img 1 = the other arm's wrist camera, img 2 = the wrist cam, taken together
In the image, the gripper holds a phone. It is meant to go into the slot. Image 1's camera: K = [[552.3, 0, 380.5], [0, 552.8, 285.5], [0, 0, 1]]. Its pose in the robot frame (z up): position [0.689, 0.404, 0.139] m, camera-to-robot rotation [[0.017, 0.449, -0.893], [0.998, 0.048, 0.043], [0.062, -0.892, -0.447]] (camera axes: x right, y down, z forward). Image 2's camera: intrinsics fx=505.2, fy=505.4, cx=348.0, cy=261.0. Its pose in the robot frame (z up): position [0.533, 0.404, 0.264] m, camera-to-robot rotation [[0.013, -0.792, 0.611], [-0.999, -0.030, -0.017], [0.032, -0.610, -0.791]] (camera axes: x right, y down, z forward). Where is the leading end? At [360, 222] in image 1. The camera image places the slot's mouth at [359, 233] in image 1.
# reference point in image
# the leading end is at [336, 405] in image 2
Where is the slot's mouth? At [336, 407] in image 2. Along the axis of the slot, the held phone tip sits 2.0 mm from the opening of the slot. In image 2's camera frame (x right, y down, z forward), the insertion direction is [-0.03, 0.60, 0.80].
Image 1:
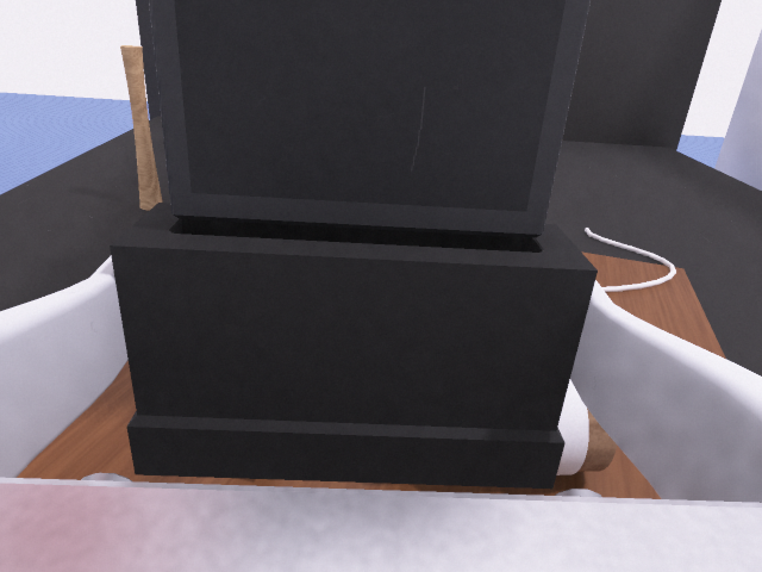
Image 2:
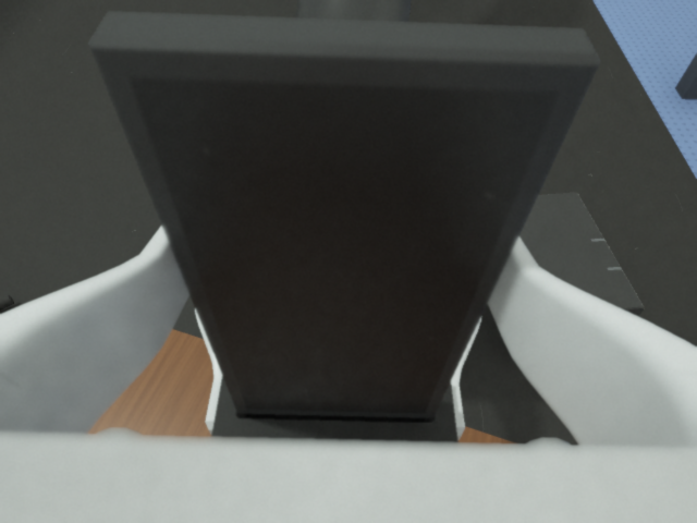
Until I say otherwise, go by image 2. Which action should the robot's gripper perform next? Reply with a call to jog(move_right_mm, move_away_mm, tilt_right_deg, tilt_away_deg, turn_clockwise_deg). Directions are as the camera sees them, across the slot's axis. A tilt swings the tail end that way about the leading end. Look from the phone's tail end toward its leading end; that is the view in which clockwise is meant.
jog(0.0, 0.0, 0, 0, 0)
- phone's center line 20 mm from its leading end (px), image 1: [365, 105]
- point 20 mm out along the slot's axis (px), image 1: [365, 118]
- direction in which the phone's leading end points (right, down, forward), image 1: [-0.06, 0.90, 0.44]
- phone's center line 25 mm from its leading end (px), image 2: [337, 372]
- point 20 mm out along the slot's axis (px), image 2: [336, 382]
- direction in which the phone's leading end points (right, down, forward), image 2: [-0.03, 0.60, 0.80]
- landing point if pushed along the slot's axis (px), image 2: [336, 407]
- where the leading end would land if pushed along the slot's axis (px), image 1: [359, 233]
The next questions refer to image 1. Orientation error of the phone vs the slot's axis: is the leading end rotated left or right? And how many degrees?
0°
